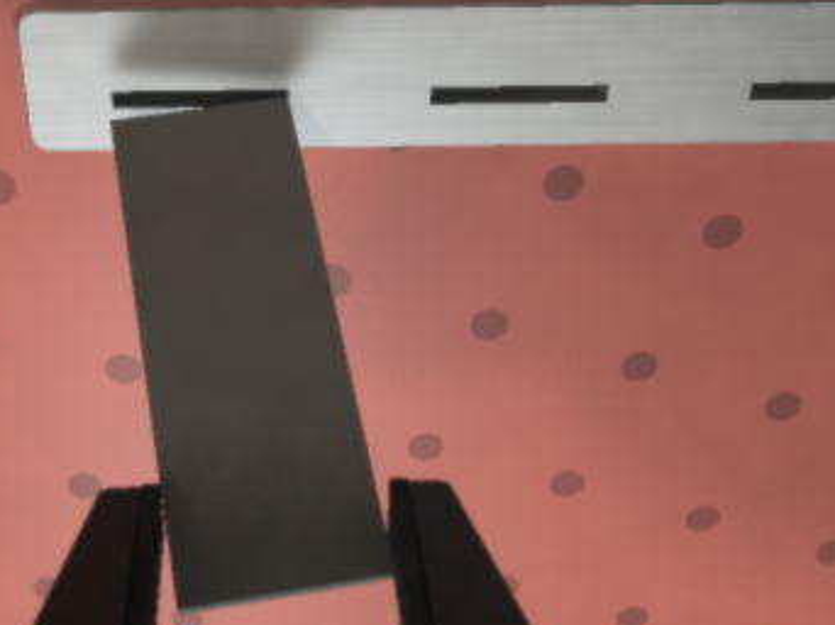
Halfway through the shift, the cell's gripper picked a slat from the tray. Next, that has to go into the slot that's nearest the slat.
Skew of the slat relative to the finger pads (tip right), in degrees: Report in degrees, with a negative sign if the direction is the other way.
-9

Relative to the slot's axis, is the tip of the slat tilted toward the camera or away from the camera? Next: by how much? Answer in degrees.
29° toward

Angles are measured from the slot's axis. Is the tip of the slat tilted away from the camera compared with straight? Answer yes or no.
no

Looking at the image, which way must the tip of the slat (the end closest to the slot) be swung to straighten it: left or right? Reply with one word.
right

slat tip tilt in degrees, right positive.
-12
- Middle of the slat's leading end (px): (199, 112)
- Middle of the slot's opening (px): (200, 98)
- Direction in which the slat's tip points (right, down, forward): [-0.17, -0.87, 0.47]
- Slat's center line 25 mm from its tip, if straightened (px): (191, 211)
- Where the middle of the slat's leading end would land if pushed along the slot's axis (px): (200, 98)
